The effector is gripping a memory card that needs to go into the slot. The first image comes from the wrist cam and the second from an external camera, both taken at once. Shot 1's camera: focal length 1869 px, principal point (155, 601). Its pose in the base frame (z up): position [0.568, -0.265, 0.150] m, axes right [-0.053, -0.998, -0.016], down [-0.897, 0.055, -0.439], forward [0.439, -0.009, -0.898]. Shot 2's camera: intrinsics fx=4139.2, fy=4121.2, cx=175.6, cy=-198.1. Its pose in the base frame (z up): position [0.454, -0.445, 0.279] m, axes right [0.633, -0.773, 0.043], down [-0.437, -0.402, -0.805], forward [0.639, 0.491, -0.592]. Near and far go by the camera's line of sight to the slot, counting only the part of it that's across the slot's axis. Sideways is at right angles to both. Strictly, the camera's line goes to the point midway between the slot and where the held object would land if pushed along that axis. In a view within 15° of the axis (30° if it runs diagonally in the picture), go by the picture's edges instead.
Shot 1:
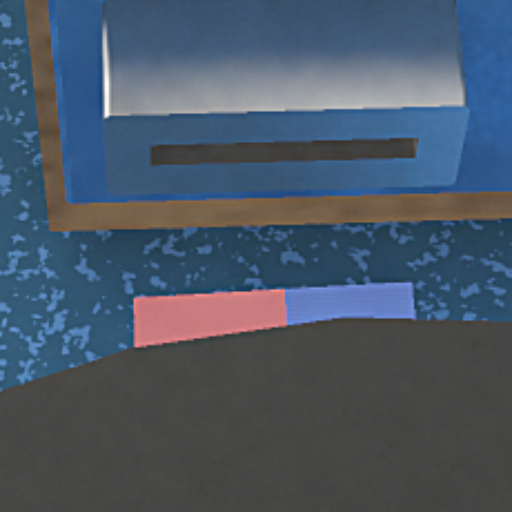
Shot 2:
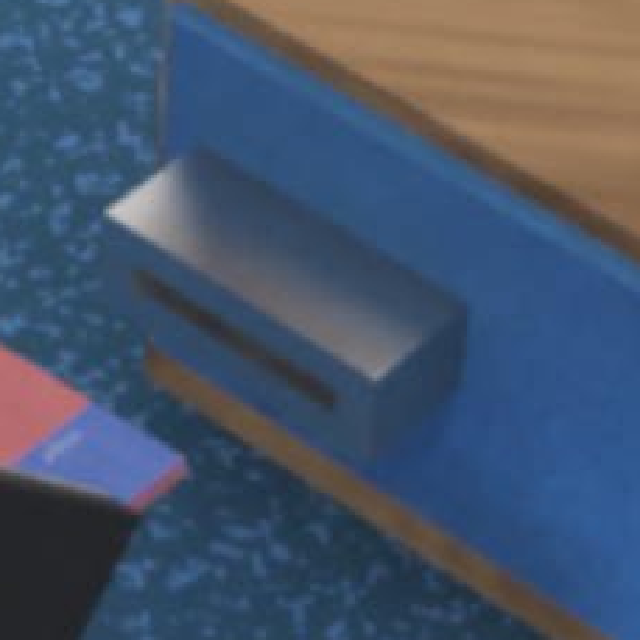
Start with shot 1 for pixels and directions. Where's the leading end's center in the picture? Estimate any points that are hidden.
(272, 295)
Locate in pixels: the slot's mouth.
(283, 151)
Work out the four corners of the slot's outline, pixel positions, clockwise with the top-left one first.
(149, 145), (418, 137), (415, 157), (150, 165)
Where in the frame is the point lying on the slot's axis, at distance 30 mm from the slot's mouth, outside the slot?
(302, 429)
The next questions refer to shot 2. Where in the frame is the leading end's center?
(85, 404)
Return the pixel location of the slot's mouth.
(232, 338)
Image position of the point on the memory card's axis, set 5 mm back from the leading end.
(47, 432)
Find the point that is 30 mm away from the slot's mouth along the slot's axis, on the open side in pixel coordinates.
(12, 509)
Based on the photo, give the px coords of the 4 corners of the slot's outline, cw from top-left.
(133, 264), (336, 391), (334, 414), (132, 286)
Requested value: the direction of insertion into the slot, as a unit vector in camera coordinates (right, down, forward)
[0.66, -0.42, 0.62]
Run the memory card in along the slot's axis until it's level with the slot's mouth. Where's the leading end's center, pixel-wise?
(217, 303)
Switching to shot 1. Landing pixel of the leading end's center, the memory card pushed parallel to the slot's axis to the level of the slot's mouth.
(262, 130)
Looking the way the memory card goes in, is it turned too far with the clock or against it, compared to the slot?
Against it
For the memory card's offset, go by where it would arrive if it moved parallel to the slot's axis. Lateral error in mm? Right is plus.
-1.8 mm
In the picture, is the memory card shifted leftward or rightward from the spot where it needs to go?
It's shifted leftward.
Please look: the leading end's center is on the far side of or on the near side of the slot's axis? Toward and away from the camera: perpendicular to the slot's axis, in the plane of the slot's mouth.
Near side
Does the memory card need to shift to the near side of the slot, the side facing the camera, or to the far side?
far
